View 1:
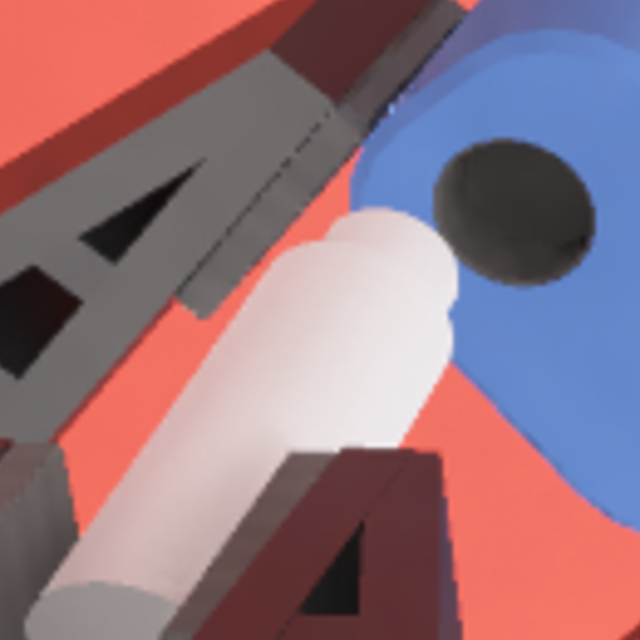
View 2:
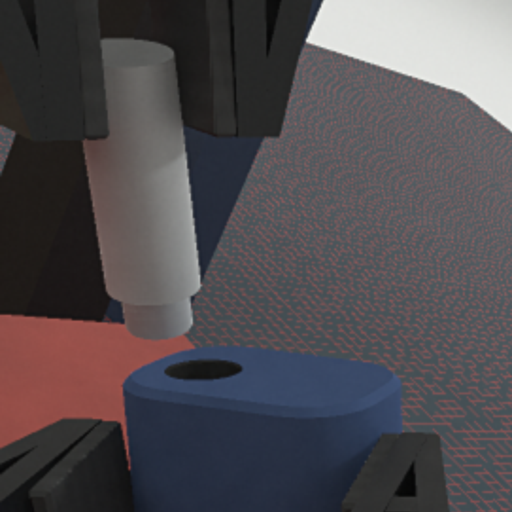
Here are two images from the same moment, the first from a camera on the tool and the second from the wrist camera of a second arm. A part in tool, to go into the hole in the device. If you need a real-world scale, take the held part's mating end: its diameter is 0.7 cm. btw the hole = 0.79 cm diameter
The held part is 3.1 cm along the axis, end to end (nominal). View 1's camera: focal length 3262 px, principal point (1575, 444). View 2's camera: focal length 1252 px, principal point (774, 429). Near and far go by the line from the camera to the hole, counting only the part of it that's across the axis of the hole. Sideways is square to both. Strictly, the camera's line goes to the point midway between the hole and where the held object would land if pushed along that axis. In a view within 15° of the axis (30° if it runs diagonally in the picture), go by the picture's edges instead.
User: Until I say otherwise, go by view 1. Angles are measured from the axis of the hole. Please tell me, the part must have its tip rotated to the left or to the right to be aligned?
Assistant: To the left.
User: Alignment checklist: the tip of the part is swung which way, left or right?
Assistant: right
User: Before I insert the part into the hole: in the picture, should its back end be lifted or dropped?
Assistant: Lifted
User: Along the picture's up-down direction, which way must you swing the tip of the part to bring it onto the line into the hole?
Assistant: Downward
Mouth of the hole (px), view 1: (514, 213)
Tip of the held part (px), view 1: (393, 262)
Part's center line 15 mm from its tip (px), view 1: (278, 440)
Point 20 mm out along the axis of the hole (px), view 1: (407, 375)
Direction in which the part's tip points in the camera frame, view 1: [0.08, -0.61, 0.79]
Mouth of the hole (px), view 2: (203, 369)
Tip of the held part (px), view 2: (159, 326)
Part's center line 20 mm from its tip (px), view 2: (136, 158)
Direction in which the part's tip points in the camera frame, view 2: [-0.13, 0.84, 0.52]
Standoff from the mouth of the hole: 6.0 mm
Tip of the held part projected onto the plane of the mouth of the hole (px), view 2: (163, 376)
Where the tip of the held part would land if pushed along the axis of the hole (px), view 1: (425, 217)
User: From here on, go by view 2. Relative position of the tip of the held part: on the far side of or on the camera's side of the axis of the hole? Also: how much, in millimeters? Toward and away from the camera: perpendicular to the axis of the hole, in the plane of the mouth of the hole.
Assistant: 1.8 mm to the camera's side
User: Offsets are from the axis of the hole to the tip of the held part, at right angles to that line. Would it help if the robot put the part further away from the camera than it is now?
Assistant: Yes
